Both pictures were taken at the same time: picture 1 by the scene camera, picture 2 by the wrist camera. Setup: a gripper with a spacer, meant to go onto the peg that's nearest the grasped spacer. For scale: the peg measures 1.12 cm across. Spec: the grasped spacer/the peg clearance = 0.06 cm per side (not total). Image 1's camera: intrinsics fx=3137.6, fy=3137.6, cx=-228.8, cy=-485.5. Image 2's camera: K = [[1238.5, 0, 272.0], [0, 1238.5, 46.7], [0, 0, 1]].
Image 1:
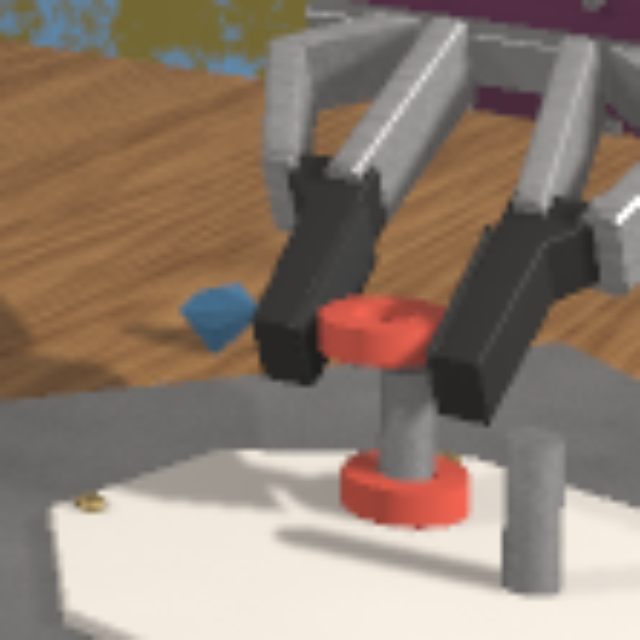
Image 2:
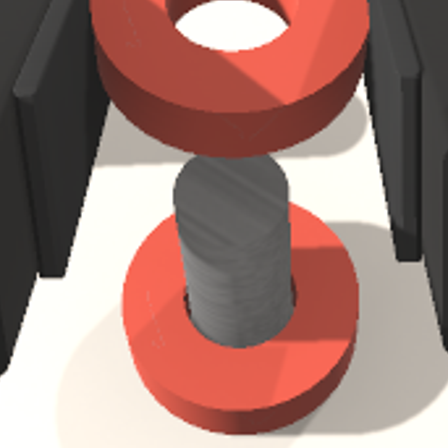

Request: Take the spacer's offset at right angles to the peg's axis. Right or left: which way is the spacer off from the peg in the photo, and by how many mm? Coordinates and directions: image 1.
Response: Left, 4.8 mm

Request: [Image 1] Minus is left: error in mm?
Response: -4.8 mm

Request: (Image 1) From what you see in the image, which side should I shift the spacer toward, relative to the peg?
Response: The right

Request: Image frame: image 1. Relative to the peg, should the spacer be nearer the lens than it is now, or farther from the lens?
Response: Farther

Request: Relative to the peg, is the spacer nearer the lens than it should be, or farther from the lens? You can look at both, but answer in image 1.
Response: Nearer

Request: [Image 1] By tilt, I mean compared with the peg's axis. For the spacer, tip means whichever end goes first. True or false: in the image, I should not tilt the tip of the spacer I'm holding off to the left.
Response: False

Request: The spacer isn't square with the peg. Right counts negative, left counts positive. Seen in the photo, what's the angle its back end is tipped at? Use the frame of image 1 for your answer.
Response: 3°

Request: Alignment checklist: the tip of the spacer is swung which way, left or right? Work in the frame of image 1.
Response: right
